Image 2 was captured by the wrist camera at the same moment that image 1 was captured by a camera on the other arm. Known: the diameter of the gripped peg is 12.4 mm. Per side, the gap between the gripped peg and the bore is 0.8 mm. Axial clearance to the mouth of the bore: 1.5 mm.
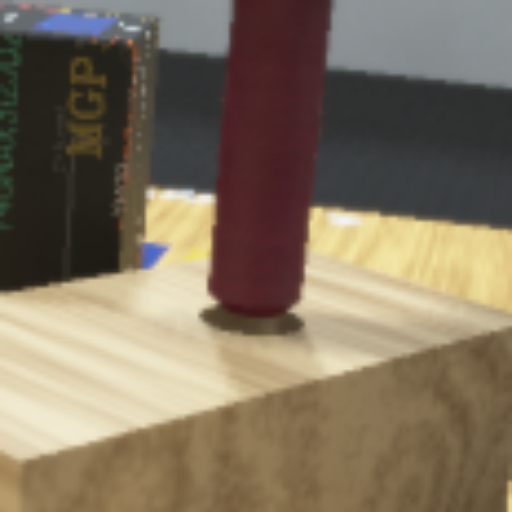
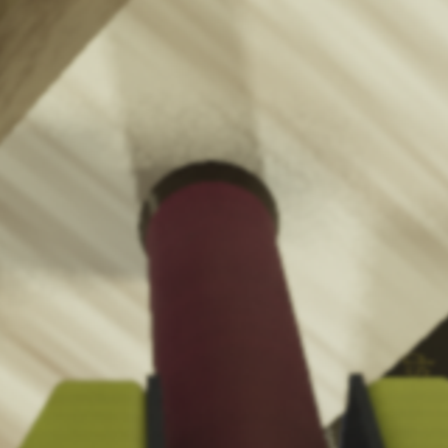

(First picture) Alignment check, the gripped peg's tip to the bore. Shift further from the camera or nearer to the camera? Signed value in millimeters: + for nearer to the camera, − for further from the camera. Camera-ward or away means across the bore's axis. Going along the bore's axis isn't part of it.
0.0
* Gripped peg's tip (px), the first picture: (253, 308)
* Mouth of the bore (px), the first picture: (251, 319)
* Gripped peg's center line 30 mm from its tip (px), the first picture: (275, 79)
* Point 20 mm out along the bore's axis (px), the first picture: (265, 169)
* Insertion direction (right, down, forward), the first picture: [-0.08, 0.96, 0.26]
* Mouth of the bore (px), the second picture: (209, 226)
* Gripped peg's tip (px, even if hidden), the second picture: (209, 232)
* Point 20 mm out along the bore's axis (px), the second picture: (225, 326)
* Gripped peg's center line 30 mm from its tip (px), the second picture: (234, 398)
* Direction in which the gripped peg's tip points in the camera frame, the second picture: [0.00, -0.47, 0.88]
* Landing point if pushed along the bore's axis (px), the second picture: (208, 226)
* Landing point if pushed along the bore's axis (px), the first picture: (252, 319)
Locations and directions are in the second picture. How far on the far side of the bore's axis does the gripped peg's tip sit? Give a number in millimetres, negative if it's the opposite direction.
0.0
